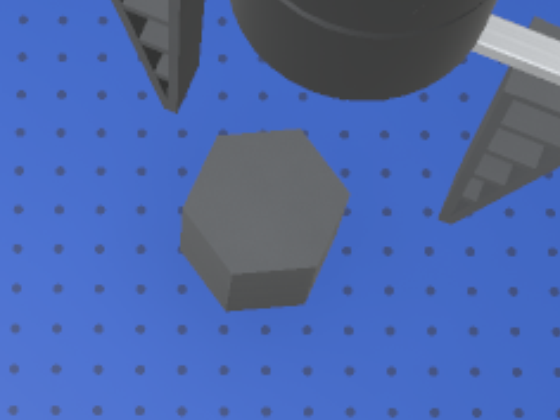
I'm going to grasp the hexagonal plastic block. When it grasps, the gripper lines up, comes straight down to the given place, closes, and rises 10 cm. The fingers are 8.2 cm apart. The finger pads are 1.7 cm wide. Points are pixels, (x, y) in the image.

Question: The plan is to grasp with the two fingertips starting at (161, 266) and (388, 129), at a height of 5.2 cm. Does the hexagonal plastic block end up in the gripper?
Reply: No
